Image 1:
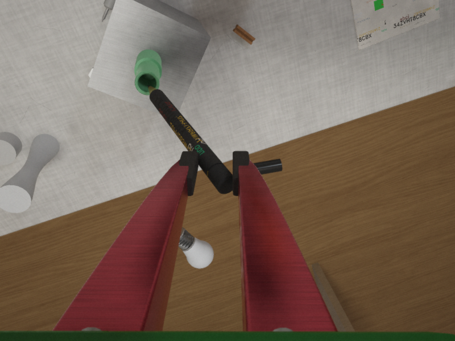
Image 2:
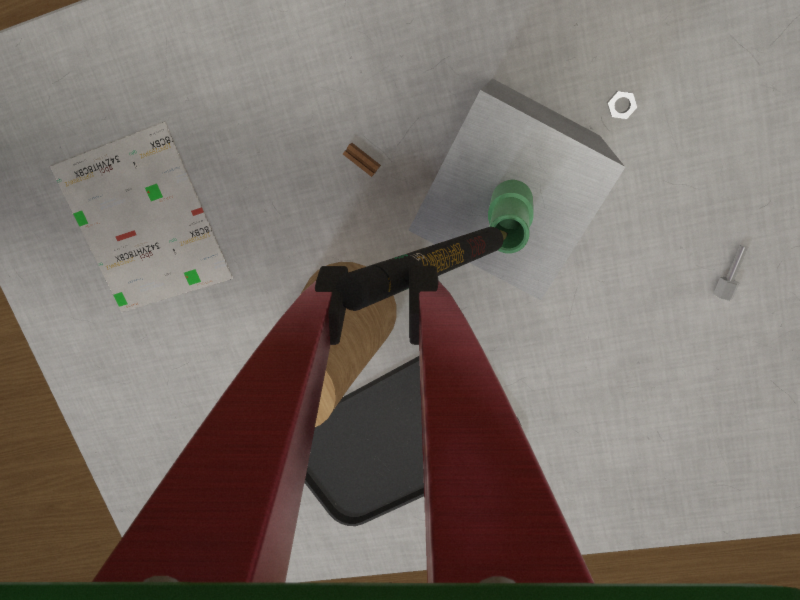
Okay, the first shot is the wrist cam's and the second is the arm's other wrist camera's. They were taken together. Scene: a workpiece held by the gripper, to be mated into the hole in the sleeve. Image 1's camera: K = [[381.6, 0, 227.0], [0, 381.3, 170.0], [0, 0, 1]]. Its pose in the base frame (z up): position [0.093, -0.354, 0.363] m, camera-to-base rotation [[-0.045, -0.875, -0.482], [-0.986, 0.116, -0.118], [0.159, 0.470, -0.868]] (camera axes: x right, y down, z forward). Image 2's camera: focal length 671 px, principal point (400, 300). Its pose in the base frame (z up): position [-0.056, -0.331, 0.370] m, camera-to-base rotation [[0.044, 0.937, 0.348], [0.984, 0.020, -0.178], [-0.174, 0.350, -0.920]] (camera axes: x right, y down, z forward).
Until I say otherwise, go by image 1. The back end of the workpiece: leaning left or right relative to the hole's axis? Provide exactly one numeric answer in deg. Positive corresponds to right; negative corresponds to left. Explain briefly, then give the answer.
Leading end at (148, 85)
50 mm back along its center line: (171, 115)
If it were straight, that would be at (146, 108)
The difference has a component of 26.0 px right
At about 1.69 px/mm, that's 26.0 / 1.69 = 15.4 mm
Its back end leans asin(15.4 / 50) = 18° that way, so its leading end points left
Final answer: 18

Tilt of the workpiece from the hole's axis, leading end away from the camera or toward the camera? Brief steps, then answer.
Leading end at (148, 85)
50 mm back along its center line: (171, 115)
If it were straight, that would be at (146, 108)
The difference has a component of 5.0 px away from the camera
At about 1.58 px/mm, that's 5.0 / 1.58 = 3.2 mm
Its back end leans asin(3.2 / 50) = 4° that way, so its leading end points toward the camera
Final answer: toward

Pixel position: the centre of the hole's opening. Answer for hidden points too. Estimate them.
(147, 83)

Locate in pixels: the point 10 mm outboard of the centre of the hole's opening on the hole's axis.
(146, 87)

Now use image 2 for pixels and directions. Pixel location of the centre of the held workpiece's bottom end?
(507, 233)

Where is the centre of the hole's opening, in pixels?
(508, 234)

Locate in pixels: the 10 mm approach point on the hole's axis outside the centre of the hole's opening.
(508, 240)

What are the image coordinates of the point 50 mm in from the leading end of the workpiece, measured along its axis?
(463, 250)

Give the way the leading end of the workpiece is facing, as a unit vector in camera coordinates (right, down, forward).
[0.45, -0.20, 0.87]

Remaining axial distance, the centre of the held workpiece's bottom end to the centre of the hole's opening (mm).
2.3 mm

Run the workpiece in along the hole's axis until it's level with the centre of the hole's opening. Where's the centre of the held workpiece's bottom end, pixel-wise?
(507, 232)

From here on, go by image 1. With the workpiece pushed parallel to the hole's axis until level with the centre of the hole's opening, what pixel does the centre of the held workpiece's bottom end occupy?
(148, 84)
